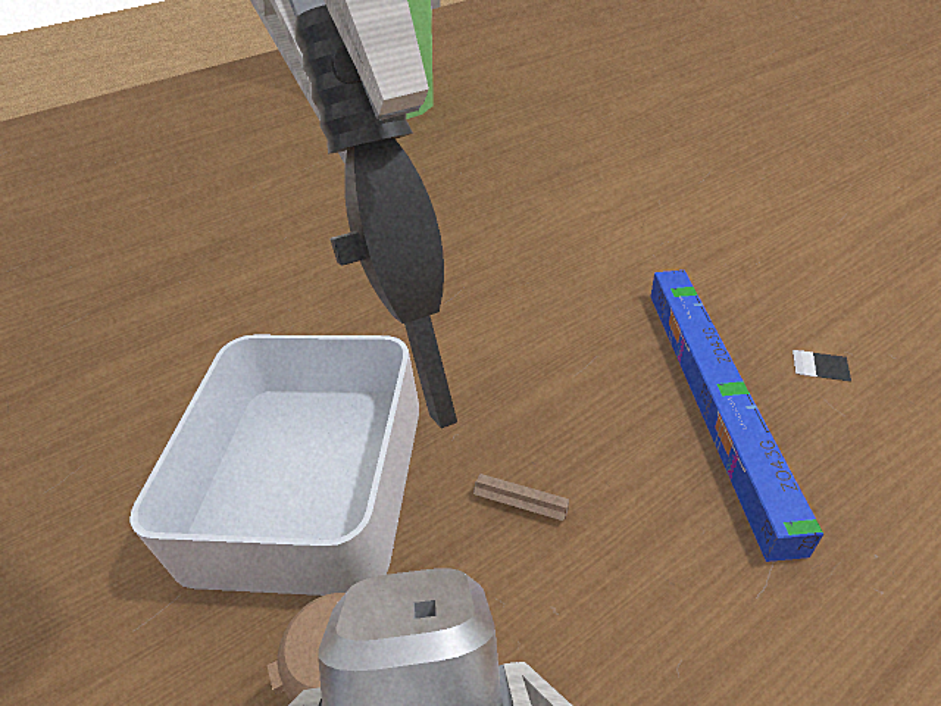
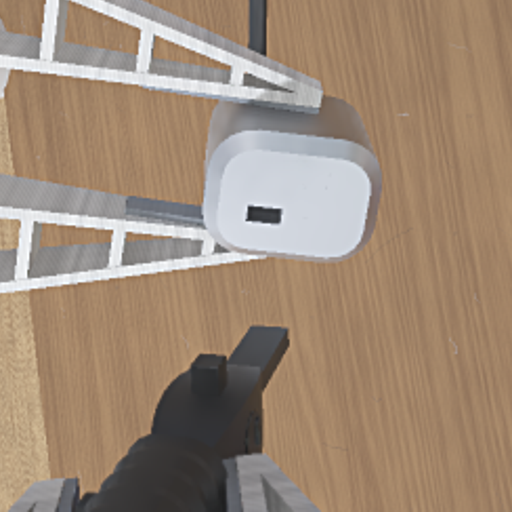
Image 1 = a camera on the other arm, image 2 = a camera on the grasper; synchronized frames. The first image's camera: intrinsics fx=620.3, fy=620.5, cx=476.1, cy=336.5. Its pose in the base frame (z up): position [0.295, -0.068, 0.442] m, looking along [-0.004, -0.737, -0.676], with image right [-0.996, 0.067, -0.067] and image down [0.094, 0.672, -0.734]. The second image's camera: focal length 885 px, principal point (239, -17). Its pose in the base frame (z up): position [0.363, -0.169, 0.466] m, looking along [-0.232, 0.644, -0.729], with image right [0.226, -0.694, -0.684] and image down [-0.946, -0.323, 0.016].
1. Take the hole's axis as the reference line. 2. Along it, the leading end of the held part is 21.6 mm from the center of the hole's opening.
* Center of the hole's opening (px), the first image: (424, 609)
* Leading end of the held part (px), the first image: (443, 419)
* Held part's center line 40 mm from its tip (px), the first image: (349, 65)
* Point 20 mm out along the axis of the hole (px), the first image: (409, 436)
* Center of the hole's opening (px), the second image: (264, 215)
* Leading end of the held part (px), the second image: (270, 334)
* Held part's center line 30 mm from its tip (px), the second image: (185, 470)
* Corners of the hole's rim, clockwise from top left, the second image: (248, 205), (282, 209), (280, 224), (245, 221)
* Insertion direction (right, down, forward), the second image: [-0.02, -0.24, 0.97]
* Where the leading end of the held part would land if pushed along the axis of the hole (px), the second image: (263, 241)
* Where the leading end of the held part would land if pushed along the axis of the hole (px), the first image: (460, 602)
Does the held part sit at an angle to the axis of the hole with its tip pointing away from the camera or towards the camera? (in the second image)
Away
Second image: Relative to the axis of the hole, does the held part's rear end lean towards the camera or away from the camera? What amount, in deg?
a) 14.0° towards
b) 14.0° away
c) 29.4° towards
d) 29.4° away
a
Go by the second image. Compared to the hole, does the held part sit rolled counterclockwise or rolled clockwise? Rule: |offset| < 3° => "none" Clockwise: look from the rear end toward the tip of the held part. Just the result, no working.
Counterclockwise
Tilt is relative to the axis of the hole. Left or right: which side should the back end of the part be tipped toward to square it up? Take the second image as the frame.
Right
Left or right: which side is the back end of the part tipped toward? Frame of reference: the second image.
Left
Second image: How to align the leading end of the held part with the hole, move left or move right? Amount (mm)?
Right, 0.4 mm
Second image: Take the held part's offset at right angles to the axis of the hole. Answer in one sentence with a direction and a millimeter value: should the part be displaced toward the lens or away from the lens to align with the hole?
It should be displaced 4.2 mm toward the lens.
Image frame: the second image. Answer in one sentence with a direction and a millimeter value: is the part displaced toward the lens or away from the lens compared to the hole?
It is displaced 4.2 mm away from the lens.
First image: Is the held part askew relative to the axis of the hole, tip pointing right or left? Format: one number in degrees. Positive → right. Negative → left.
+9.5
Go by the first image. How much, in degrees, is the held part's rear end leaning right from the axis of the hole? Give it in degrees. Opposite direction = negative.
-9.5
